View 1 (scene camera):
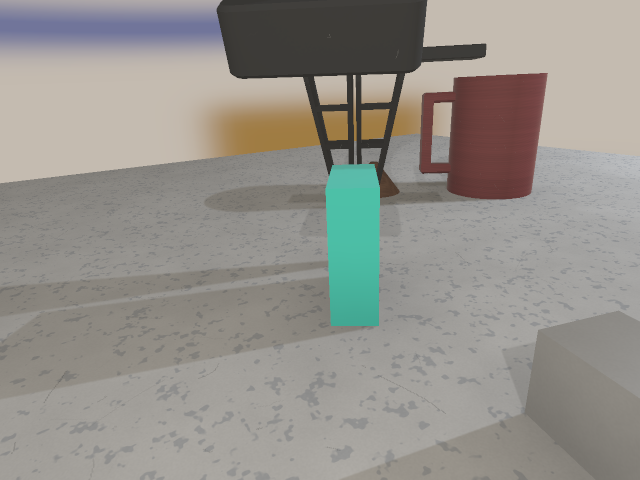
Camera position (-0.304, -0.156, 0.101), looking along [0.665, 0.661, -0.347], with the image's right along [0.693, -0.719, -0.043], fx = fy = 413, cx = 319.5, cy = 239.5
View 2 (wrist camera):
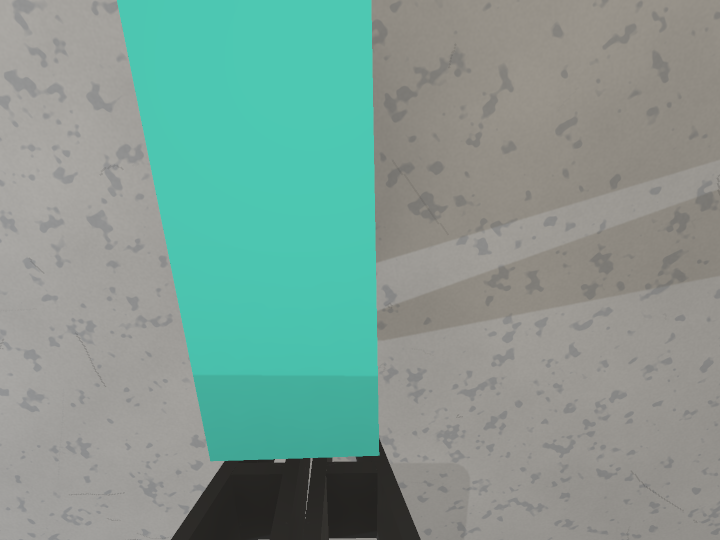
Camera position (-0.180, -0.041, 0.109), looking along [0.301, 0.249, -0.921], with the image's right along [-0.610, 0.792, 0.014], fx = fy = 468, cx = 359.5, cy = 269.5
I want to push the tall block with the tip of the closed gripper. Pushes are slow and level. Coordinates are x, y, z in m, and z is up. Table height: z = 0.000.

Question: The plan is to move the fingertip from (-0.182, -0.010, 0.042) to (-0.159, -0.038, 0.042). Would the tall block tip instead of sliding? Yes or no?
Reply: Yes
